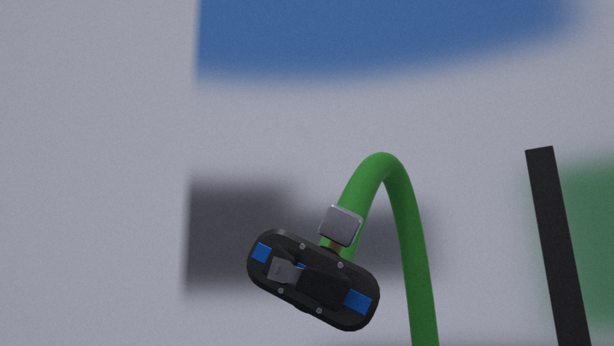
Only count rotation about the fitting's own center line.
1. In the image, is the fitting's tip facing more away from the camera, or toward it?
Toward
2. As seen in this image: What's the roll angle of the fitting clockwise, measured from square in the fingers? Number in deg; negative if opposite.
-9.9
